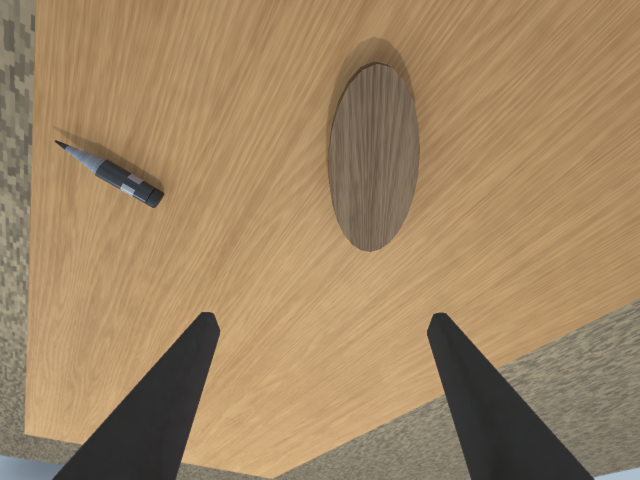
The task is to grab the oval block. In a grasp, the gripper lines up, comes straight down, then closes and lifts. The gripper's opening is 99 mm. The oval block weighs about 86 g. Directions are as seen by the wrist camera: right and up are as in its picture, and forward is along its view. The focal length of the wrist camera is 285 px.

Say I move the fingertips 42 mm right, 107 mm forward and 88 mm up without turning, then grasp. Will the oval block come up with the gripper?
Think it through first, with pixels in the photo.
Open fingertips: (312, 181) and (430, 181)
Their height above the table: 21 mm
Way in: clear.
Between the pads: nothing. They close 7 mm short of it.
Answer: No

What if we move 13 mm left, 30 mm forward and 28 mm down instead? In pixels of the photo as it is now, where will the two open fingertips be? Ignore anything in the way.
(213, 355) and (386, 356)

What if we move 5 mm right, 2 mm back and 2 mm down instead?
(227, 327) and (443, 328)

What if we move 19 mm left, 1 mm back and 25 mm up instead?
(175, 270) and (390, 270)

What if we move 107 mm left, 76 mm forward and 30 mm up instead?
(109, 251) and (243, 251)

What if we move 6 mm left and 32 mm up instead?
(205, 254) and (417, 254)

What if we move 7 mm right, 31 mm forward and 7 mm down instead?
(249, 318) and (421, 319)

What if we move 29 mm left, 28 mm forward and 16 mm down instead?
(184, 337) and (359, 338)
